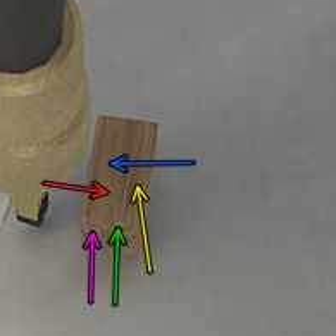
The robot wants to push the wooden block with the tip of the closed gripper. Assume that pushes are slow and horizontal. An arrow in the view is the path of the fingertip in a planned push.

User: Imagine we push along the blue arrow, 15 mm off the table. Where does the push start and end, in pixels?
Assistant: From (193, 162) to (111, 163)

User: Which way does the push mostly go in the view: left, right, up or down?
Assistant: left

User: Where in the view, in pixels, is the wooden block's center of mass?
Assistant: (119, 185)

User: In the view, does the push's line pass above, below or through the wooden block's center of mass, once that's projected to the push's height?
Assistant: Above it

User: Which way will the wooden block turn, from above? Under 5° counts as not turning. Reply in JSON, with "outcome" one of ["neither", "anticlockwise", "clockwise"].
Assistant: {"outcome": "anticlockwise"}
